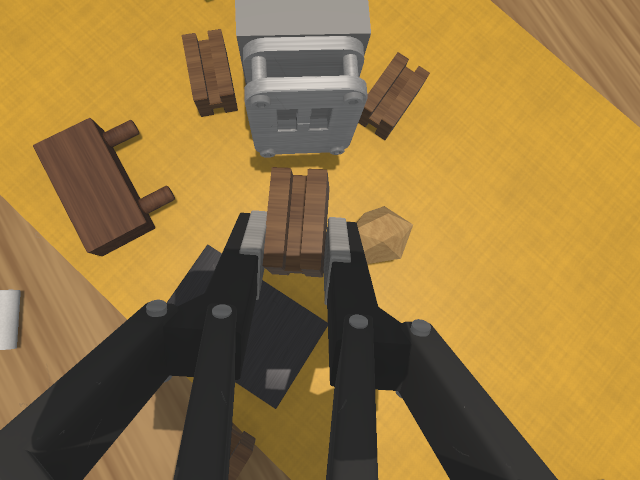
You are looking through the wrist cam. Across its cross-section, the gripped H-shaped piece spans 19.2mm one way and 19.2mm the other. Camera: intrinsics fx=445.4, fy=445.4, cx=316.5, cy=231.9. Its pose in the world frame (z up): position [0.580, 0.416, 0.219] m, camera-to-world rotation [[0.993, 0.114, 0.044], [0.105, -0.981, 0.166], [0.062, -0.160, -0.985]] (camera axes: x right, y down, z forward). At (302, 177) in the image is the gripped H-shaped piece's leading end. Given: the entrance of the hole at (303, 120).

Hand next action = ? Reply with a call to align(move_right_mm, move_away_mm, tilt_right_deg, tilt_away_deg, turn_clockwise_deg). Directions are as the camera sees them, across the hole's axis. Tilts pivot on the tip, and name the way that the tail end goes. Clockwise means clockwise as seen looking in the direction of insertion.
align(1.9, 3.6, 8, 4, 7)

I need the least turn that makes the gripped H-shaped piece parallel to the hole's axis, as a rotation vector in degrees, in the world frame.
[3, 1, 8]

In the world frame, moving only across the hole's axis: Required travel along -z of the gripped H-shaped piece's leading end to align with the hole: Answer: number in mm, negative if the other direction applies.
3.5

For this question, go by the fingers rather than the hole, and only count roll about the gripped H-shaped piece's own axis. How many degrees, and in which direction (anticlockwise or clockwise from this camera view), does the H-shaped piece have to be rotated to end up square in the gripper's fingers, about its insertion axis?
7°, clockwise

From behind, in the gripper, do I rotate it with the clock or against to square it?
with

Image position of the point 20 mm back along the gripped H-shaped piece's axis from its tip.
(297, 231)

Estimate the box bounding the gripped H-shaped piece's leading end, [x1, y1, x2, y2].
[273, 167, 328, 186]

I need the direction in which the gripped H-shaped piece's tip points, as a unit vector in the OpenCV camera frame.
[0.07, -0.97, 0.22]

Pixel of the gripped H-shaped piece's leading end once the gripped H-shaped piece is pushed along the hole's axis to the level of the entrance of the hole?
(298, 116)
